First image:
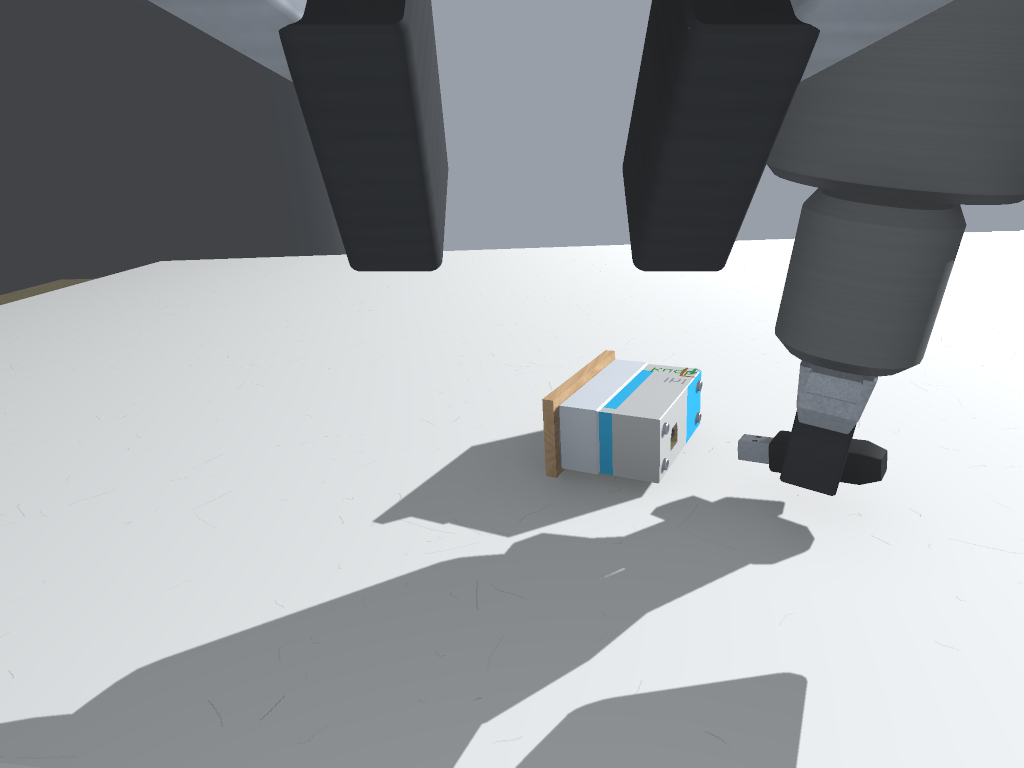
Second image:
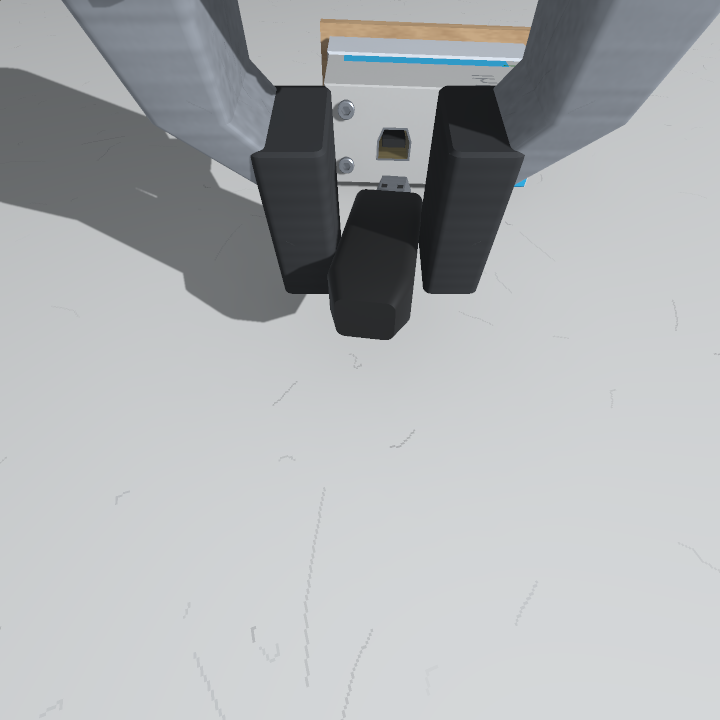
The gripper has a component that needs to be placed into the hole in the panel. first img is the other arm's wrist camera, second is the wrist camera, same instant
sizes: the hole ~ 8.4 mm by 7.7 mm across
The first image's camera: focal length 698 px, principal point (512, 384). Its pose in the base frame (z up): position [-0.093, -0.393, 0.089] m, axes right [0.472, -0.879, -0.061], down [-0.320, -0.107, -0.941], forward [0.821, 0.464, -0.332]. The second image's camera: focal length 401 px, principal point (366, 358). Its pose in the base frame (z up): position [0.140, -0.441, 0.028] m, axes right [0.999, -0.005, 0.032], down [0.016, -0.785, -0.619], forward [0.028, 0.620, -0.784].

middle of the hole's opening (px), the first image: (674, 435)
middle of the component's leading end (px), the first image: (741, 446)
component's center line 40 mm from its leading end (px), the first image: (861, 462)
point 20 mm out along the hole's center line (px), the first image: (727, 443)
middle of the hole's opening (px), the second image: (394, 144)
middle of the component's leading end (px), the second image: (393, 191)
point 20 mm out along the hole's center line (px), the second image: (397, 181)
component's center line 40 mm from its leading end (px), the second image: (370, 294)
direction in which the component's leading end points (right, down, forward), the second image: [0.15, -0.72, 0.68]
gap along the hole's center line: 25 mm
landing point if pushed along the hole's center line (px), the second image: (389, 143)
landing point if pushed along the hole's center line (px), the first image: (673, 436)
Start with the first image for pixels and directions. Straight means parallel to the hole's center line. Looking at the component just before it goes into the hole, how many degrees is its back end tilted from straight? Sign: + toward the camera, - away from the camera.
+9.9°
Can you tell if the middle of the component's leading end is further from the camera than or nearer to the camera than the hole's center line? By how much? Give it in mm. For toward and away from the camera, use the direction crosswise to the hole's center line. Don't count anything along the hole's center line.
nearer, 1 mm
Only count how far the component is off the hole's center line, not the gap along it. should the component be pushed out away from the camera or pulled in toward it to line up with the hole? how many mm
pushed out away from the camera, 1 mm
